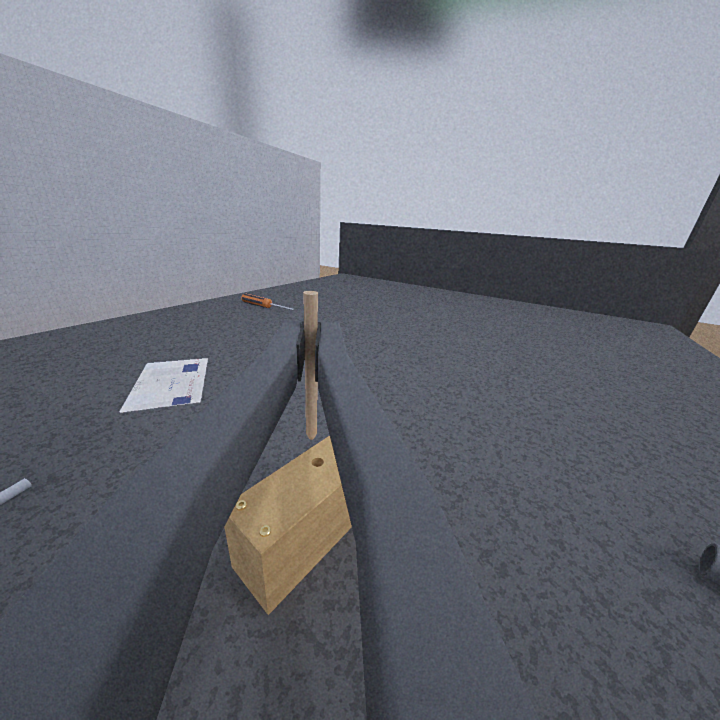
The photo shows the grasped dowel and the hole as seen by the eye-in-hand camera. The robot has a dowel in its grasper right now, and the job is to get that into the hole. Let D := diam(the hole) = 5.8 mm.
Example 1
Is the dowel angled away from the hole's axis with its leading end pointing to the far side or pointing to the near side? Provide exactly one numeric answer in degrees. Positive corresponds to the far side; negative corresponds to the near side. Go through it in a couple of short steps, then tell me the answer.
Leading end at (311, 437)
50 mm back along its center line: (311, 343)
If it were straight, that would be at (311, 340)
The difference has a component of 2.8 px to the near side
At about 0.92 px/mm, that's 2.8 / 0.92 = 3.0 mm
Its top leans asin(3.0 / 50) = 3° that way, so its leading end points to the far side
=> +3

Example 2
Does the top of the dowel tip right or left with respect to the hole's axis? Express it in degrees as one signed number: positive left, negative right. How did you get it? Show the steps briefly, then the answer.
Leading end at (311, 437)
50 mm back along its center line: (311, 343)
If it were straight, that would be at (311, 340)
The difference has a component of 0.3 px left
At about 2.51 px/mm, that's 0.3 / 2.51 = 0.1 mm
Its top leans asin(0.1 / 50) = 0° that way
=> 0

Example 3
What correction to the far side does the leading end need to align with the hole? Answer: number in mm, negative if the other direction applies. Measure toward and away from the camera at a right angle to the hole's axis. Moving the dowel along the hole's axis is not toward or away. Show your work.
Leading end at (311, 437), hole at (317, 462)
Gap along the axis ≈ 8.3 mm
Pushed straight in, it lands at (311, 450)
Its miss has a component of 11.5 px to the far side
Scale that way ≈ 1.49 px/mm
Offset = 11.5 / 1.49 = 7.7 mm
=> -7.7
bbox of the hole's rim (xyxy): [311, 457, 323, 466]
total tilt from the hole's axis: 4 degrees
